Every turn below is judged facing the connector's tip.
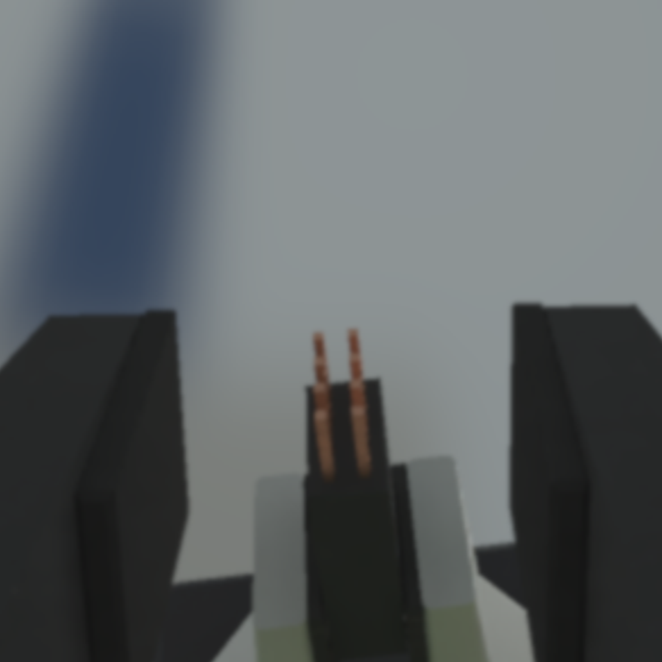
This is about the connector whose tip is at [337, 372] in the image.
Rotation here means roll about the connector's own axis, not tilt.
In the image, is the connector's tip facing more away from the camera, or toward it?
Toward
